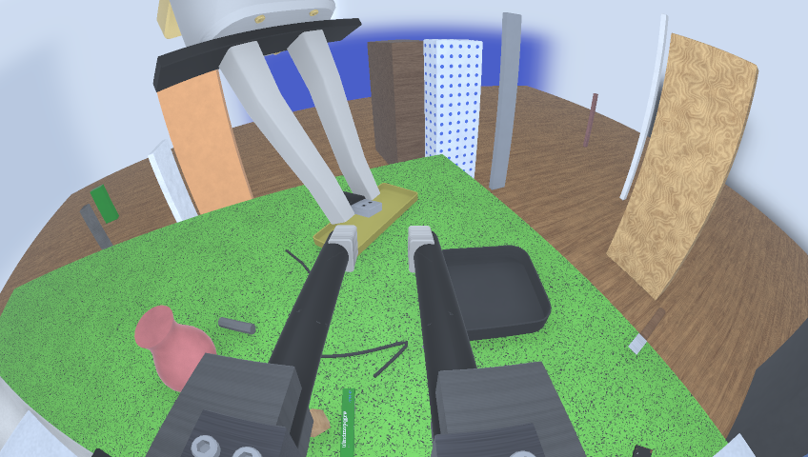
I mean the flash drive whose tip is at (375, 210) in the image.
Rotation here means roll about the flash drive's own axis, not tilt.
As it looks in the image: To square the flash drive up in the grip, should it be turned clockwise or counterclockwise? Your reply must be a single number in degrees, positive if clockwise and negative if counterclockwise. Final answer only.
-11
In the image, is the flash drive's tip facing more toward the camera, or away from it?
toward
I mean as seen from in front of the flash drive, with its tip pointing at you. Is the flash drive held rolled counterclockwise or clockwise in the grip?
clockwise
